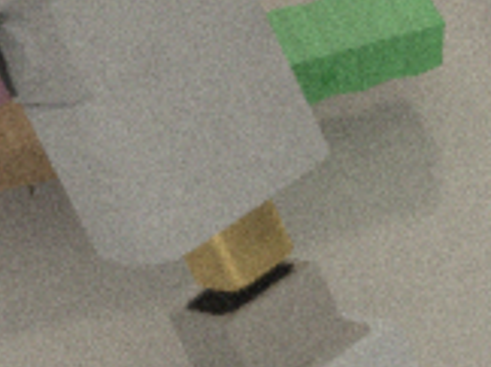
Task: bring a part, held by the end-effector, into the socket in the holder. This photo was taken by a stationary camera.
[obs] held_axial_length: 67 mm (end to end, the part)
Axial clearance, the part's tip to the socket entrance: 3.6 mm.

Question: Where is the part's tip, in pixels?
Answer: [246, 267]
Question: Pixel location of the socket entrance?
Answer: [239, 286]
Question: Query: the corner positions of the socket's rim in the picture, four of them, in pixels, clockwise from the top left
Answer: [182, 306], [251, 259], [298, 266], [228, 315]
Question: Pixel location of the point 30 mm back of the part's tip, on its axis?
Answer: [146, 64]
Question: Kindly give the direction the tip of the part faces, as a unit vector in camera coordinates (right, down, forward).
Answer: [0.42, 0.87, 0.27]
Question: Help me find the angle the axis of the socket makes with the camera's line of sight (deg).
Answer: 71°
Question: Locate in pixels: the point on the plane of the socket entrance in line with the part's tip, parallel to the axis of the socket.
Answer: [257, 291]
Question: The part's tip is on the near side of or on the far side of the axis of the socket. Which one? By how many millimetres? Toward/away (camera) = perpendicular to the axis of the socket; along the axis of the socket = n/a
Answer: Near side, 4.6 mm
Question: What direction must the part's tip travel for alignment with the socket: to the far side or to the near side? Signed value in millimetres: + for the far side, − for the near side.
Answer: 4.6
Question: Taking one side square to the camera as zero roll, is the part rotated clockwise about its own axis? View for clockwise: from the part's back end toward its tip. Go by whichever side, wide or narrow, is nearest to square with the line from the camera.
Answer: No
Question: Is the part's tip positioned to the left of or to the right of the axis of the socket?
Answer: Right
